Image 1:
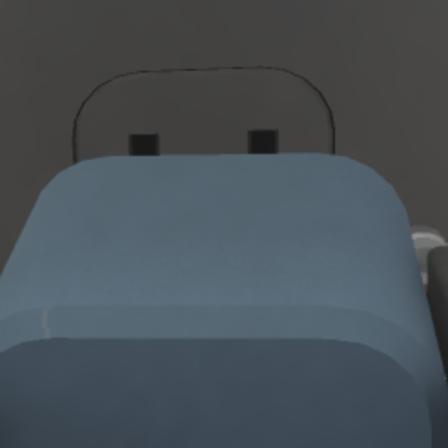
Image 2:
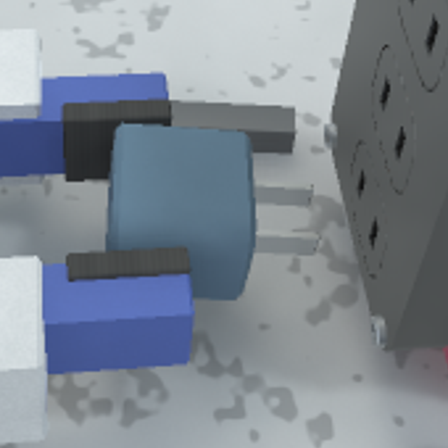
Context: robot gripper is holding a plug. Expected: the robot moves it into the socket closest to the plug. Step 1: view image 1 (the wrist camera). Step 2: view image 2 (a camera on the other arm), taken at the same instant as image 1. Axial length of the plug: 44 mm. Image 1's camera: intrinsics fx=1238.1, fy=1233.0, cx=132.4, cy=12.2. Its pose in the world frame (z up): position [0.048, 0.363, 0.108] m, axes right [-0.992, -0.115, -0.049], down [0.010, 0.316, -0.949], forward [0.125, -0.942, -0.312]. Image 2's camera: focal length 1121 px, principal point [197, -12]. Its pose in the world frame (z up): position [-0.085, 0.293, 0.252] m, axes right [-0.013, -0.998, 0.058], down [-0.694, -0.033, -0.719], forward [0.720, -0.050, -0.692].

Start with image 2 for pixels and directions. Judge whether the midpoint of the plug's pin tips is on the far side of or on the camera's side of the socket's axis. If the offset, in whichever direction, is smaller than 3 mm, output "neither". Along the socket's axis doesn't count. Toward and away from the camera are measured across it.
neither
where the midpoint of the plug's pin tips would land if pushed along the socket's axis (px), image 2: [368, 216]
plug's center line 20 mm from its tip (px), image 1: [217, 320]
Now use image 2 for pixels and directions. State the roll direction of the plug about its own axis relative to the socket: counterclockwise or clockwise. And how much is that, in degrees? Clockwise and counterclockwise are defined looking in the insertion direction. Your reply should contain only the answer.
1 deg counterclockwise
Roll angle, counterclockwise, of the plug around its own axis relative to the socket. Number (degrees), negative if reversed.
1
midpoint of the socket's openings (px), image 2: [367, 208]
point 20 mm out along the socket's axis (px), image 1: [211, 260]
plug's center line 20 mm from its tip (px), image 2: [222, 213]
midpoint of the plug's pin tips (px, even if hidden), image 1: [227, 221]
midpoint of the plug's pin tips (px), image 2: [314, 219]
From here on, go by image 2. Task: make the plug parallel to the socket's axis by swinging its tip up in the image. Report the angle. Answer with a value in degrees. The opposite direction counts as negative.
7
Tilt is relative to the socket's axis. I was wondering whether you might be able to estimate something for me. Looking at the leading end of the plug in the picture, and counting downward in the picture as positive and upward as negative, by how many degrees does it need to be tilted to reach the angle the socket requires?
-7°
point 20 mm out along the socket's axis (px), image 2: [276, 213]
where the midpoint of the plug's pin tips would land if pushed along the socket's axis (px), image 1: [221, 167]
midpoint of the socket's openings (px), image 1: [204, 166]
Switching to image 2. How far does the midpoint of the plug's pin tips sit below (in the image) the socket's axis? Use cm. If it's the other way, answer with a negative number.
0.17
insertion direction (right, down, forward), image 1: [0.02, -0.31, 0.95]
